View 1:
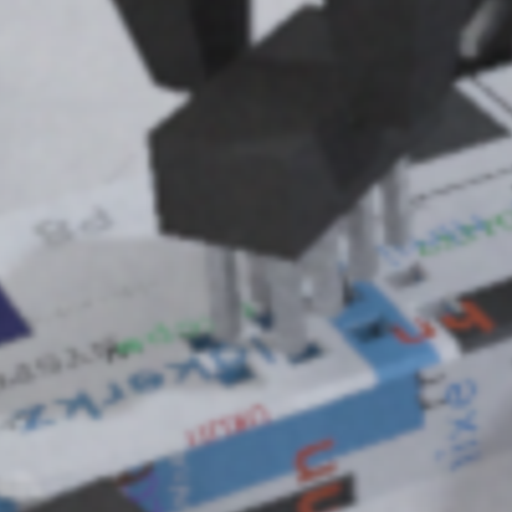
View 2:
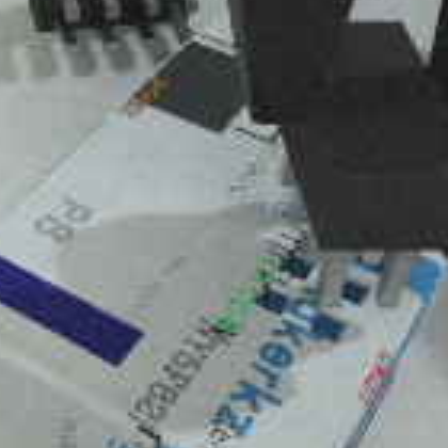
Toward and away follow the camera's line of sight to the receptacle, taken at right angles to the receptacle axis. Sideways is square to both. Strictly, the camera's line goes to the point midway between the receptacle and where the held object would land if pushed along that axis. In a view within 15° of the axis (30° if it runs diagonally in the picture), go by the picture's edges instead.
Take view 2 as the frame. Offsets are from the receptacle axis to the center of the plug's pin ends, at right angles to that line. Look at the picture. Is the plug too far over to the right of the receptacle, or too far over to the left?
left

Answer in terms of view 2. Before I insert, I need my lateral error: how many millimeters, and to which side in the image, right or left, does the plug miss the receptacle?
1 mm, left

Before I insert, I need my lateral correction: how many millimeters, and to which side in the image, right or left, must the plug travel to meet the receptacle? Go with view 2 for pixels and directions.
1 mm, right

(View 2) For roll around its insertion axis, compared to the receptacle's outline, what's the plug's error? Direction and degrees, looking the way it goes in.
Counterclockwise 36°
